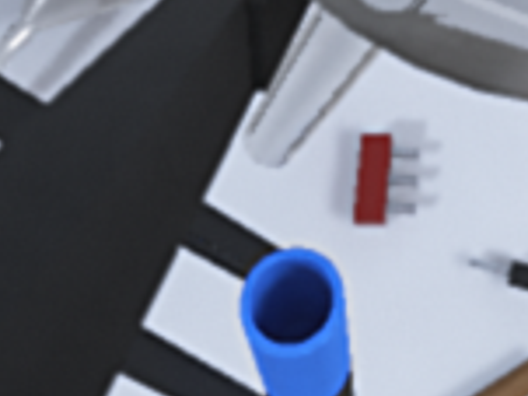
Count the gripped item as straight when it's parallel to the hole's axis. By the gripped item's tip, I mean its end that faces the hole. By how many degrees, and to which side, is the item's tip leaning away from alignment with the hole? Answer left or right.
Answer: 18 degrees, left
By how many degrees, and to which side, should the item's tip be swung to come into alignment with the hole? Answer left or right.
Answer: 18 degrees, right
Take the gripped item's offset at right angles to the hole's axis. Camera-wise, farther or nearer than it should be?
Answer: Farther
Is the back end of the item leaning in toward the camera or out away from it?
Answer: toward
